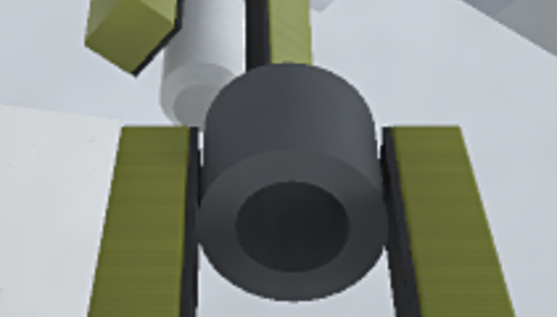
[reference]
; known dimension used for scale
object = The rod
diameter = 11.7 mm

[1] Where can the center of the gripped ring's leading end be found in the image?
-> (289, 133)
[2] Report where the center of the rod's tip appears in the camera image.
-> (202, 108)
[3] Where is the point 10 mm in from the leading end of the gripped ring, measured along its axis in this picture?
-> (291, 190)
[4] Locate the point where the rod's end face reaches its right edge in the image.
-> (231, 108)
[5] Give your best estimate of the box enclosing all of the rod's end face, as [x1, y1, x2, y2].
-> [173, 84, 231, 131]
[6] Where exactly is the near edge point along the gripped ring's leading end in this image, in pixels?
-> (290, 61)
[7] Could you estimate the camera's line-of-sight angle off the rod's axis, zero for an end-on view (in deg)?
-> 39.0
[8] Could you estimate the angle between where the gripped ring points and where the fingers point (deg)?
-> 8.0
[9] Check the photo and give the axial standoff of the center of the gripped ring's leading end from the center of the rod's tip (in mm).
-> 9.0
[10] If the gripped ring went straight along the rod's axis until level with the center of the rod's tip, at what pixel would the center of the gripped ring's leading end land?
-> (286, 86)
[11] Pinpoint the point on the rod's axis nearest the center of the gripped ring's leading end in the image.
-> (200, 155)
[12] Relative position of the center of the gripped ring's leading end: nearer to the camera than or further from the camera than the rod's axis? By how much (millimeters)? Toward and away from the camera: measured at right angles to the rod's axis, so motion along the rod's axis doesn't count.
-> 3.5 mm nearer
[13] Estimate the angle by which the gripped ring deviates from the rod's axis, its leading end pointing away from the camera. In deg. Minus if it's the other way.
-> 1.7
